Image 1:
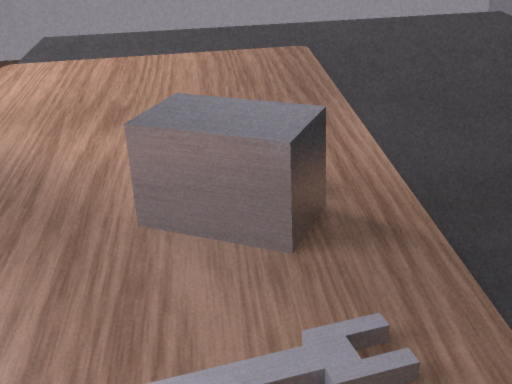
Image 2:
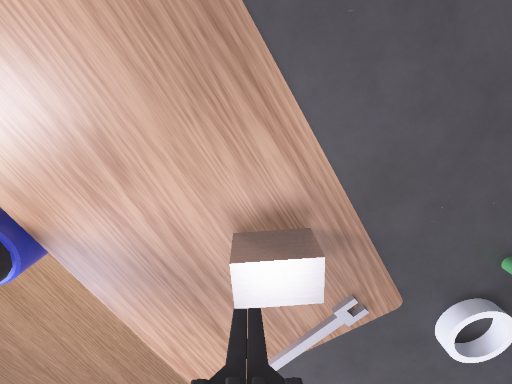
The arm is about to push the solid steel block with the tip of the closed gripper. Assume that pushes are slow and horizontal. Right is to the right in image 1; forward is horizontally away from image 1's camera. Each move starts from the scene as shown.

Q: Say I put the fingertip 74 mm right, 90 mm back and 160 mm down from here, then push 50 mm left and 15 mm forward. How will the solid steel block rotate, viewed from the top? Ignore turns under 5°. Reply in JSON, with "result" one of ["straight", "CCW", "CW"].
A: {"result": "straight"}

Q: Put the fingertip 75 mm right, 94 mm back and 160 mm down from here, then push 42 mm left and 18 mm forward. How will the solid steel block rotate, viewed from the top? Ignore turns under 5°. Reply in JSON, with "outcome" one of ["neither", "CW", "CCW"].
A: {"outcome": "neither"}

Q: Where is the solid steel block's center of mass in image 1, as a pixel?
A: (230, 167)

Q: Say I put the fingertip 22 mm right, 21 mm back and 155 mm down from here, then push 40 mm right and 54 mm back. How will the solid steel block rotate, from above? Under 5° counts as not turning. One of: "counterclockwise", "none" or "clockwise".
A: clockwise

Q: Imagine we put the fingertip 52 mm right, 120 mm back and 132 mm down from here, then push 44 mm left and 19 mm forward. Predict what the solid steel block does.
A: It slides, and turns clockwise by about 20° (seen from above).

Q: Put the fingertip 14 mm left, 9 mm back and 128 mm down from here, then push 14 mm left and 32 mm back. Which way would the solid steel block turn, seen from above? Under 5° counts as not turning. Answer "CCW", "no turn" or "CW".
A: CCW
